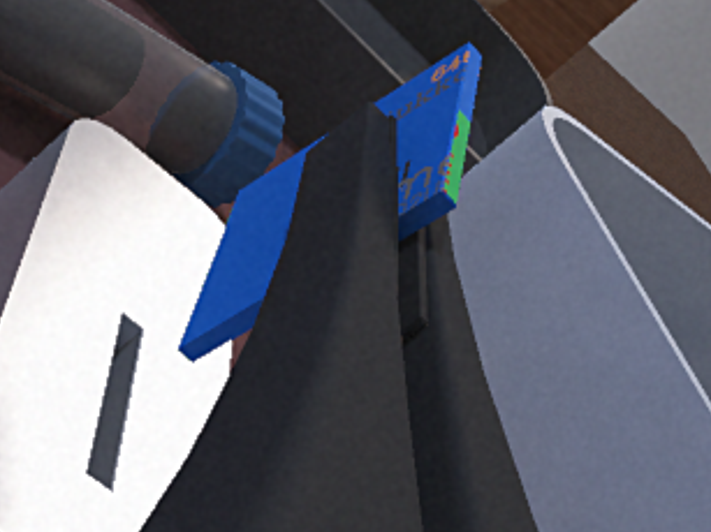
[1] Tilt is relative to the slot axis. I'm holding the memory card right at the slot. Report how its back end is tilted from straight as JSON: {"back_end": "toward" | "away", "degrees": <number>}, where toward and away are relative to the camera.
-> {"back_end": "toward", "degrees": 12}
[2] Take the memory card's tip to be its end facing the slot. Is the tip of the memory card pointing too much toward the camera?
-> No
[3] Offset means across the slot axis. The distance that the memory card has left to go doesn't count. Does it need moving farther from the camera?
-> No.
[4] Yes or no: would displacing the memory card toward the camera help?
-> Yes
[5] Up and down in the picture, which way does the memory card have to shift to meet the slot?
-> Down
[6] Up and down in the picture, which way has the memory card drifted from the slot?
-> Up
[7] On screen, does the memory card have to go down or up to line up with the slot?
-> Down
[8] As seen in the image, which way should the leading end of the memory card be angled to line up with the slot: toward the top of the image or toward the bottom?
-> bottom
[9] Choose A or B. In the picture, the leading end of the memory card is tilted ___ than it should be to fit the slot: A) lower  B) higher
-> B
